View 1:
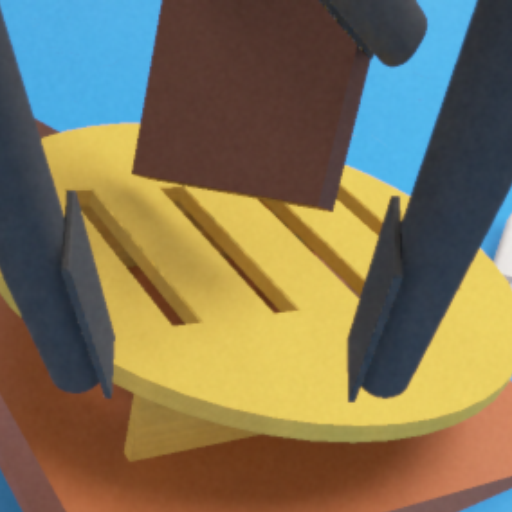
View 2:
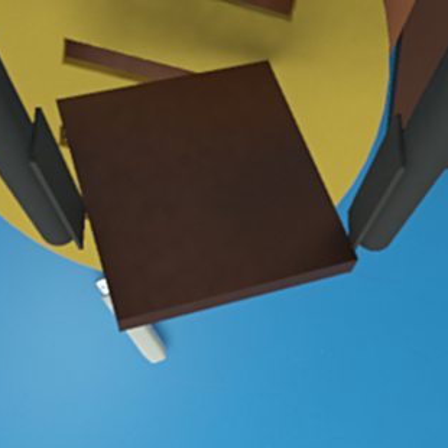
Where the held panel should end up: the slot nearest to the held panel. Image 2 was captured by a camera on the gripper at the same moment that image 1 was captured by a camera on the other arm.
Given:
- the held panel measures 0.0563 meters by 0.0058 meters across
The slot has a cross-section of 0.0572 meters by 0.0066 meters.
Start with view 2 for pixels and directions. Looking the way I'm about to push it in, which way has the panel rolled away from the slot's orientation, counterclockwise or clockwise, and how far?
Counterclockwise, 13°.

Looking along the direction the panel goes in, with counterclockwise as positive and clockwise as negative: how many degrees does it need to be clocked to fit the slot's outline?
-13°

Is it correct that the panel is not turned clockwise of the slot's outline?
Yes

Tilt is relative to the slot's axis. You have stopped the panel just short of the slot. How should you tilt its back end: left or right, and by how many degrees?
Left, 22°

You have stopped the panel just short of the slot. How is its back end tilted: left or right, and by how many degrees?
Right, 22°

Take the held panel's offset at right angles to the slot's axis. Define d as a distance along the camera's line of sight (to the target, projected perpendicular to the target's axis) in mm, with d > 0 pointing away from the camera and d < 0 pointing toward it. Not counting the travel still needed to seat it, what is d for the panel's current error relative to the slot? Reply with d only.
-3.3

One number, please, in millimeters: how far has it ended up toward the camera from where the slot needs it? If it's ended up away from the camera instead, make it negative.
+3.3 mm

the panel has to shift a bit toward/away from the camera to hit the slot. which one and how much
away, 3.3 mm

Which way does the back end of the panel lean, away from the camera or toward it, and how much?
Away from the camera, 17 degrees.

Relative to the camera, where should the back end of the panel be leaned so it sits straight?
Toward the camera
